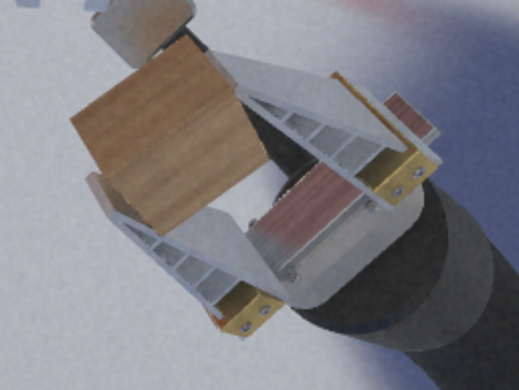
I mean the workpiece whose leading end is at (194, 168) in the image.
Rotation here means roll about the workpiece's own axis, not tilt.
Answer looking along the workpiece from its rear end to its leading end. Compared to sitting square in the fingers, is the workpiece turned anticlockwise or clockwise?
Anticlockwise
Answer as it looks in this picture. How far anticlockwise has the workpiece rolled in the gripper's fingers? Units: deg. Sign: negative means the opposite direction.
-16
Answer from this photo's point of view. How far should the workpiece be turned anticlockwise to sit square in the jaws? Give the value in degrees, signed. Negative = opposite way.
16
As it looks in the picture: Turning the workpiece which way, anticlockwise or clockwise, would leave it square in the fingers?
Anticlockwise
